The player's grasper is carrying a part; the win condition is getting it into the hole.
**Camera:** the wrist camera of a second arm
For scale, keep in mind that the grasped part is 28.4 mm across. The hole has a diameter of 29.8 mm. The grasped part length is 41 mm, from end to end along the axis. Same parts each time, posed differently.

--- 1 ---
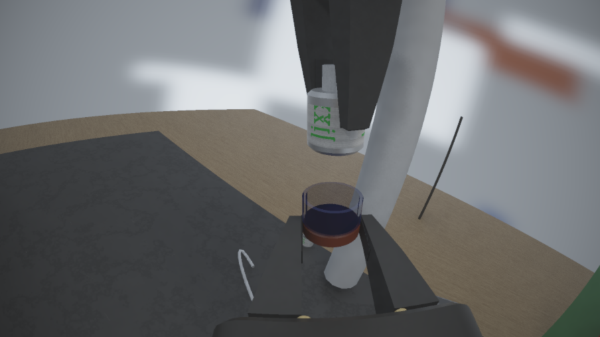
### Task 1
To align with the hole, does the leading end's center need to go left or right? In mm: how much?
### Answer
0.0 mm
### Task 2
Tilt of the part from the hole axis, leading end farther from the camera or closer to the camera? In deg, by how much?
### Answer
0 degrees
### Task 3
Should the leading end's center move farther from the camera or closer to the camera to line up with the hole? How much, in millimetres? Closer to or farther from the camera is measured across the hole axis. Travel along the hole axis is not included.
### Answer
0.0 mm
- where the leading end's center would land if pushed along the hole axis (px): (332, 195)

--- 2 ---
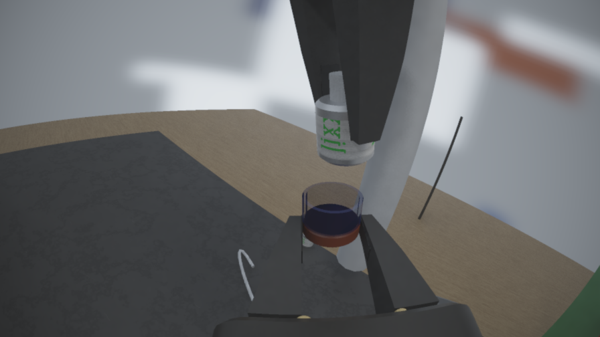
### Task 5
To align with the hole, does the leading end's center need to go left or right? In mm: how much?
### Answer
left, 5.4 mm
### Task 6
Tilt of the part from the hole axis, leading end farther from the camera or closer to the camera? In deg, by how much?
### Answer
farther, 5 degrees
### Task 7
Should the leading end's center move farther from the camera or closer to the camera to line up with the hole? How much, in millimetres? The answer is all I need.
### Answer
farther, 1.3 mm
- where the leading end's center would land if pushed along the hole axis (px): (342, 197)

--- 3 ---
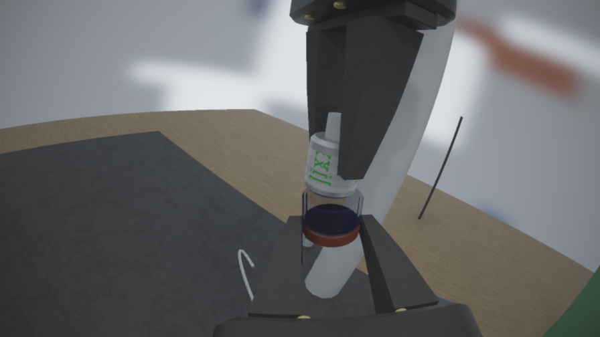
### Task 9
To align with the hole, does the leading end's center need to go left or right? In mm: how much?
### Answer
right, 2.2 mm
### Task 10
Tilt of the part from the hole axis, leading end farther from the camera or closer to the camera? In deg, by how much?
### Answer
closer, 4 degrees
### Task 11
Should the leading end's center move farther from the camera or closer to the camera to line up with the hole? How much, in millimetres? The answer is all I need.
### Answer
closer, 1.8 mm
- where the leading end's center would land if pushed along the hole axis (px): (328, 194)

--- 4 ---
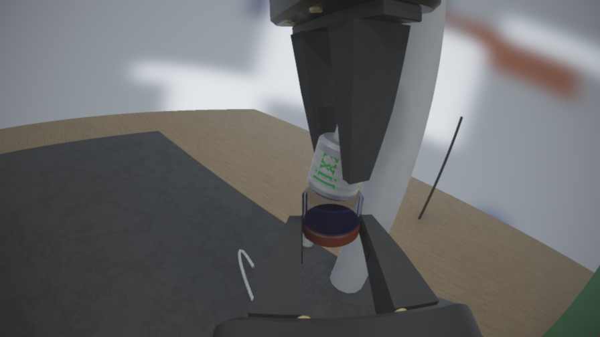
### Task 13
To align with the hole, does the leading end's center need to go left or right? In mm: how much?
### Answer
right, 1.2 mm
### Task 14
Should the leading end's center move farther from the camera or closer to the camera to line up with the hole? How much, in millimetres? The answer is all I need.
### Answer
closer, 2.1 mm
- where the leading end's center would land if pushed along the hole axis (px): (330, 193)

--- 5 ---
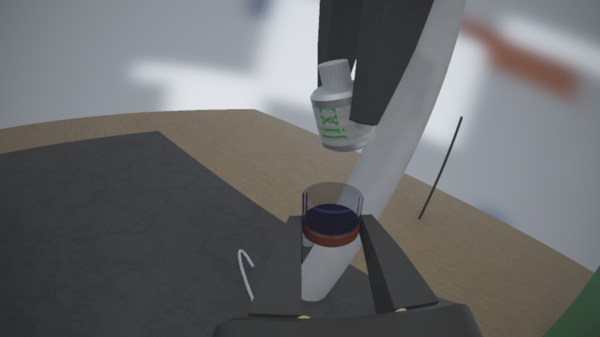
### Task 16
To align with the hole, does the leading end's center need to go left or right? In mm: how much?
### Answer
left, 6.7 mm
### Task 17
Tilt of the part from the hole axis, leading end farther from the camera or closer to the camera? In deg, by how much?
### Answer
farther, 8 degrees
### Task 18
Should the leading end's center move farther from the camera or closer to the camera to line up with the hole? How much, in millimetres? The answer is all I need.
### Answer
closer, 4.0 mm
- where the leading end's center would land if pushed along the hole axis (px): (345, 193)

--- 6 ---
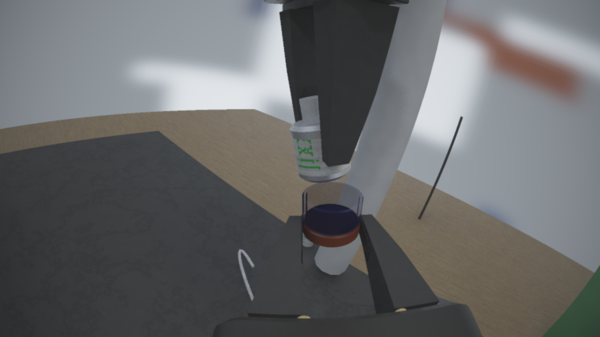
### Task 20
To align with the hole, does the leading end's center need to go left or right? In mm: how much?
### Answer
right, 4.9 mm
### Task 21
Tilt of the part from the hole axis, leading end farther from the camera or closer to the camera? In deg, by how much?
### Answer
closer, 3 degrees
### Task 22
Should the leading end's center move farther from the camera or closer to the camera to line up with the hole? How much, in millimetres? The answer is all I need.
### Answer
closer, 2.1 mm
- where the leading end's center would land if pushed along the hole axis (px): (324, 193)

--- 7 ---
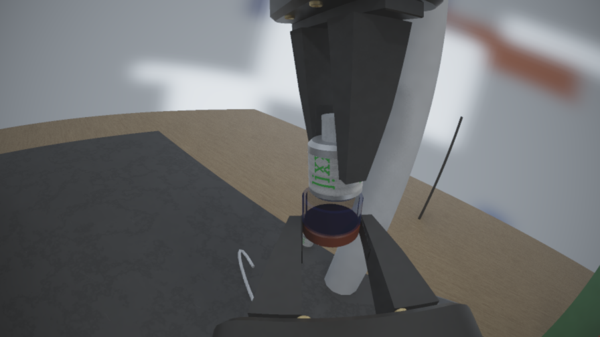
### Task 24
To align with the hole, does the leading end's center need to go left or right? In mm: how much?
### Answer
left, 1.3 mm
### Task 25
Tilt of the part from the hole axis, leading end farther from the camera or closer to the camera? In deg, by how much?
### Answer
closer, 4 degrees
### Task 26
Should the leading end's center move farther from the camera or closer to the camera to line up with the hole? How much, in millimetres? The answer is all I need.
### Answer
farther, 2.2 mm
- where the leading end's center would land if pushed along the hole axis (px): (335, 198)

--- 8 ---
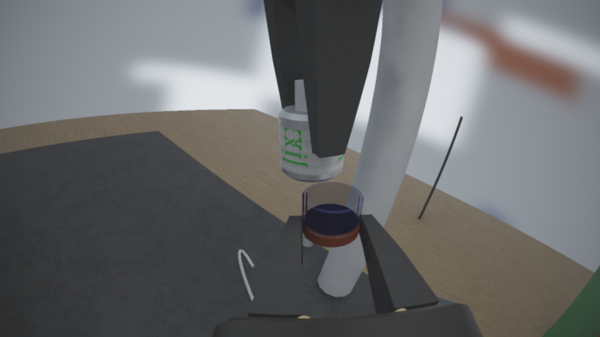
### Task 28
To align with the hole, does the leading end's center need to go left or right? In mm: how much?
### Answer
right, 11.1 mm
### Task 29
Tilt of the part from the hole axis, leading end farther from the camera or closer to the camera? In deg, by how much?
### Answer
0 degrees
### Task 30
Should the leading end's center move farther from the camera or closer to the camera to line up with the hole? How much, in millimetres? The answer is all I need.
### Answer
farther, 14.9 mm
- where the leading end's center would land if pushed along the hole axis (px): (311, 210)
